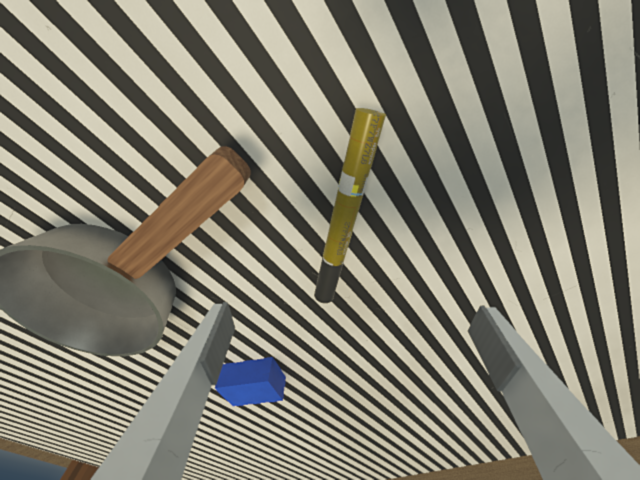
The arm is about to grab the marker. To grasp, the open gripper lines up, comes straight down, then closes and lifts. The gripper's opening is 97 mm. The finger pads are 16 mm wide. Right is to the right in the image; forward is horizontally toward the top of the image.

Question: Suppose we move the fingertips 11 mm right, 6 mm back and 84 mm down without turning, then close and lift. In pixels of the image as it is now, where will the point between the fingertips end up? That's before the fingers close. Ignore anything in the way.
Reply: [358, 222]

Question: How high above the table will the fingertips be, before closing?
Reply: 6 mm

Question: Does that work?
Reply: Yes.
